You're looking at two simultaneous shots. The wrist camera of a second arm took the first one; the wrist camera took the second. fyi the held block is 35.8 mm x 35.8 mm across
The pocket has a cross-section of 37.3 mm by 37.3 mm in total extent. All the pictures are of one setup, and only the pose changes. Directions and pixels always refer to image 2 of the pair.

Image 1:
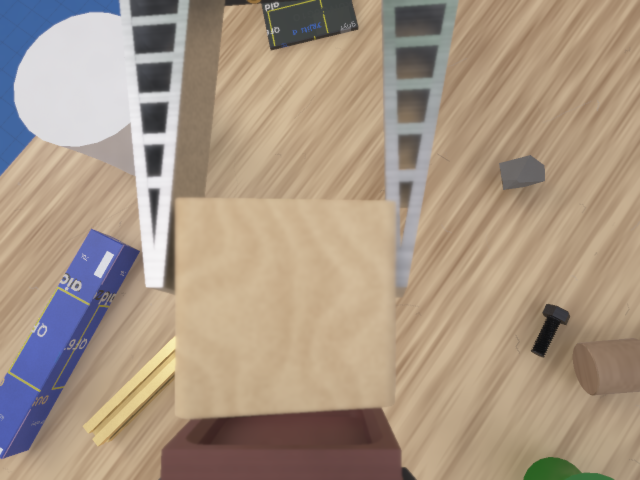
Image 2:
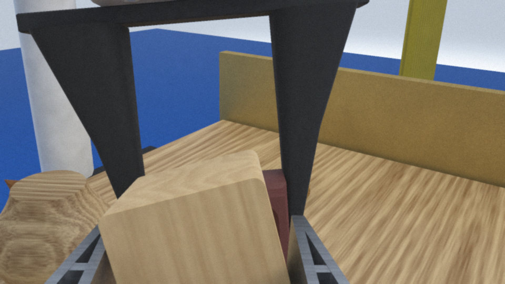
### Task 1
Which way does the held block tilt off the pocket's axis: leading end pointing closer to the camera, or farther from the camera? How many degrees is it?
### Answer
Farther, 6 degrees
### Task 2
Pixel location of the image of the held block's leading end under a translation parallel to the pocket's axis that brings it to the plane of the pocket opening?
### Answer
[212, 203]
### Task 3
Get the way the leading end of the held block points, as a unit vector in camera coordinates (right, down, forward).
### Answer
[-0.04, -0.15, 0.99]

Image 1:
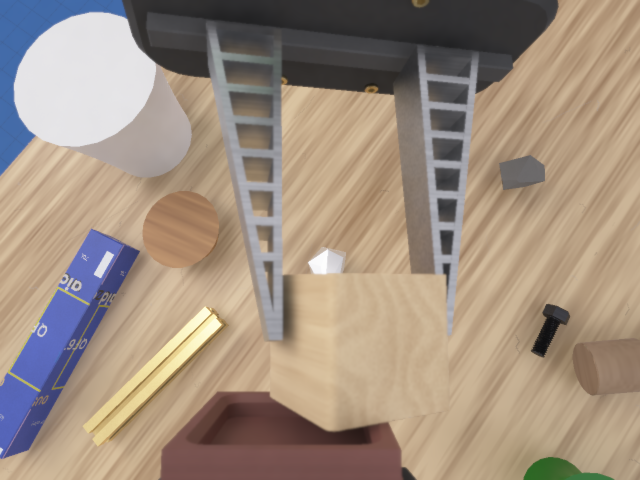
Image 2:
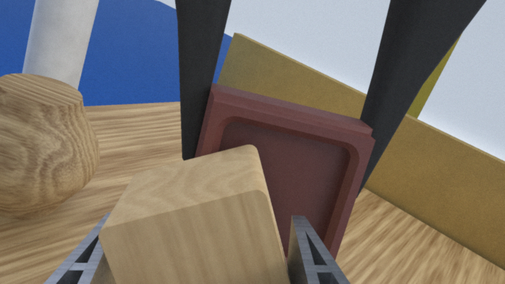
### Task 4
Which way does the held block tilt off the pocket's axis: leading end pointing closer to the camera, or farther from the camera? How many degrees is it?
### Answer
0 degrees
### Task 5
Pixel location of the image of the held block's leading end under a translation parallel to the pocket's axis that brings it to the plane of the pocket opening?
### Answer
[210, 215]
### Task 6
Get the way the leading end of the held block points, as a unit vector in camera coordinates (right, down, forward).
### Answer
[-0.05, -0.26, 0.96]

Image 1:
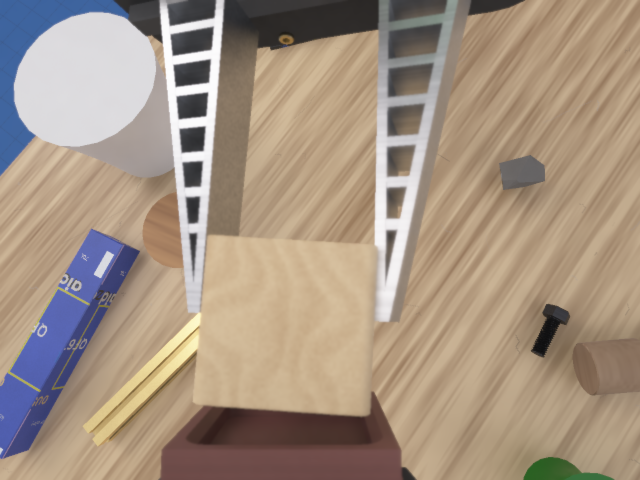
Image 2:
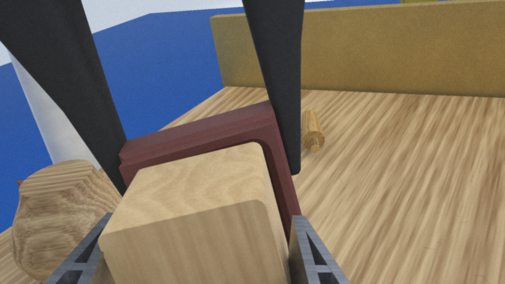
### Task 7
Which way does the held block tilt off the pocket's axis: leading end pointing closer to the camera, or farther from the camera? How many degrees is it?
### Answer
Closer, 1 degree
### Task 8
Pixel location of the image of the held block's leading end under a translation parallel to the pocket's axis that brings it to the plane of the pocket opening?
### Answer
[214, 200]
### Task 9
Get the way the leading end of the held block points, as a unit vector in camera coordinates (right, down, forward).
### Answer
[-0.01, -0.33, 0.94]

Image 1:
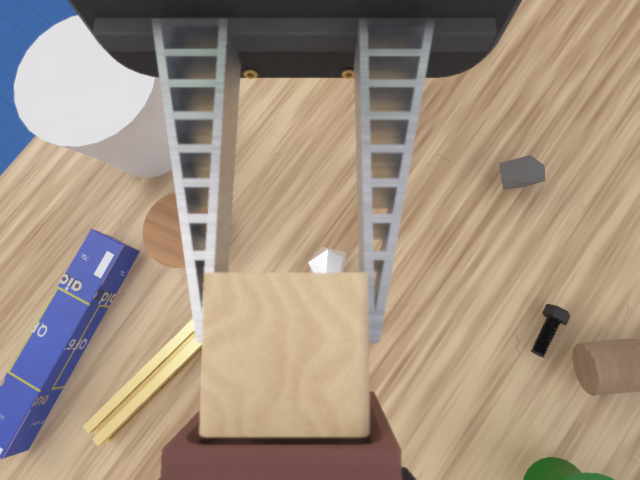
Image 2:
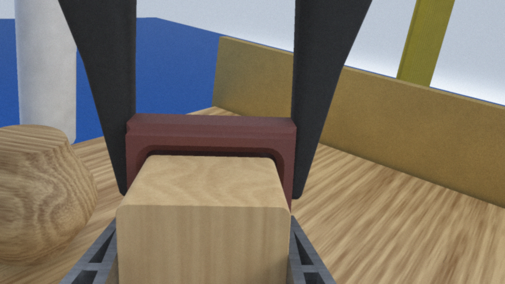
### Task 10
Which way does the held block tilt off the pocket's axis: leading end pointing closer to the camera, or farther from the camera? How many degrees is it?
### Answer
0 degrees
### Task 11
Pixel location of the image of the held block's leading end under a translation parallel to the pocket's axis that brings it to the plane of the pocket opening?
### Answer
[209, 215]
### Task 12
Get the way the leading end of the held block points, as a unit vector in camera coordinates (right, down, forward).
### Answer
[-0.05, -0.26, 0.96]

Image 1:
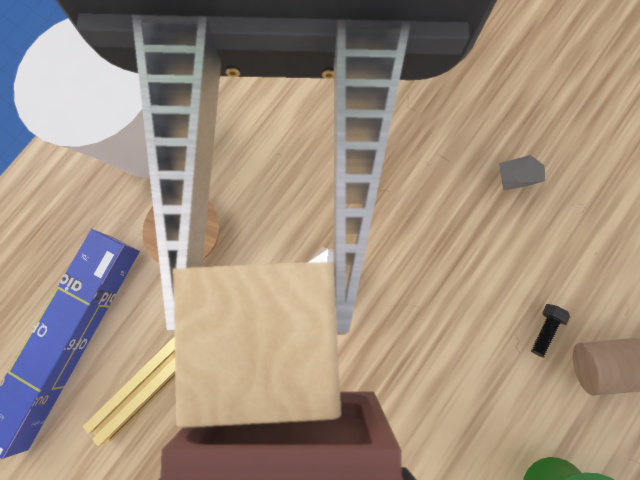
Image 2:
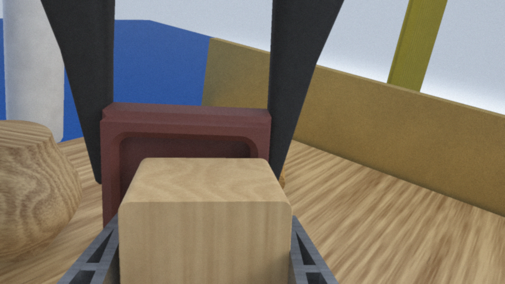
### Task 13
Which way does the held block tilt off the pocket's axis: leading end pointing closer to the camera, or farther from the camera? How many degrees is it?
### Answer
Farther, 2 degrees
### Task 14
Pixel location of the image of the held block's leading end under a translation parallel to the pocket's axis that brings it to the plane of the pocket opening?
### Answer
[205, 214]
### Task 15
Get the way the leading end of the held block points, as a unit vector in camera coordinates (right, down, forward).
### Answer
[-0.11, -0.23, 0.97]

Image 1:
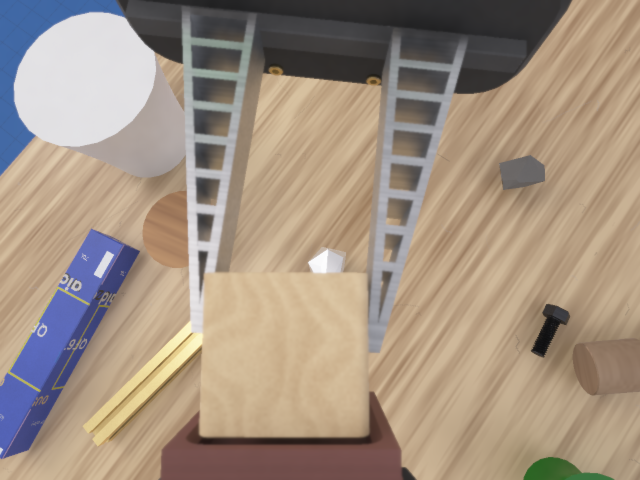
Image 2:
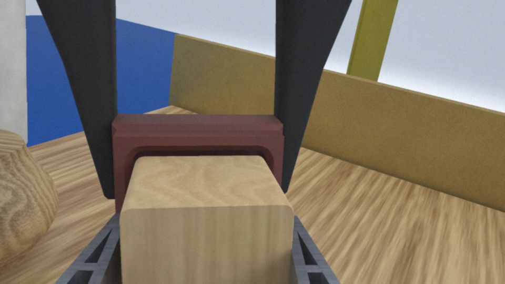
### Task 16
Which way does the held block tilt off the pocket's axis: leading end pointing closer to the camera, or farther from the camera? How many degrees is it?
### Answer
0 degrees
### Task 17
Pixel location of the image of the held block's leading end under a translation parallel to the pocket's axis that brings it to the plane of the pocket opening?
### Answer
[200, 215]
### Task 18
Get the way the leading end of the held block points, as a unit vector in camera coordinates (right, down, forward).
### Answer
[-0.16, -0.27, 0.95]
